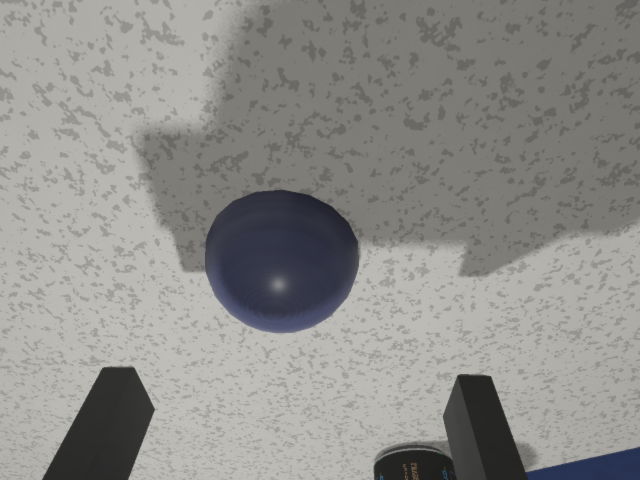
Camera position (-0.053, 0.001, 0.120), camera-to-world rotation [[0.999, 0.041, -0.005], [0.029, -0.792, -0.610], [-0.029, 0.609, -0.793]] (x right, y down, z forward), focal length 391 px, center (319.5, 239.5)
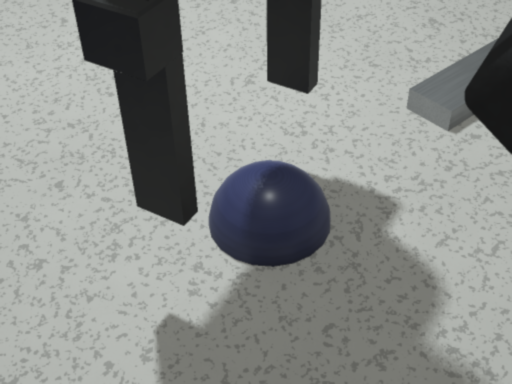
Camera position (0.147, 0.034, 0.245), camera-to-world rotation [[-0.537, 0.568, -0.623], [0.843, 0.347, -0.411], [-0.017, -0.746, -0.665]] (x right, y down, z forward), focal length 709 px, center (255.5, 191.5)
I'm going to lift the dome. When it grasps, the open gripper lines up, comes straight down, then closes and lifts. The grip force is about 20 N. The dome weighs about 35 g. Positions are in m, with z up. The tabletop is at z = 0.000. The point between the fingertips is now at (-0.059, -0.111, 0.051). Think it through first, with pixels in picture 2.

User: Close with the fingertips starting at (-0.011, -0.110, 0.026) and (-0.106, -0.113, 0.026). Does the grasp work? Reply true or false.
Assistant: Open fingertips: (180, 247) and (286, 130)
Their height above the table: 0.026 m
Way in: clear.
The fingers overlap it by 0.004 m from their tips.
They meet a corner or a slope.
That's too steep for friction to hold.
Answer: false
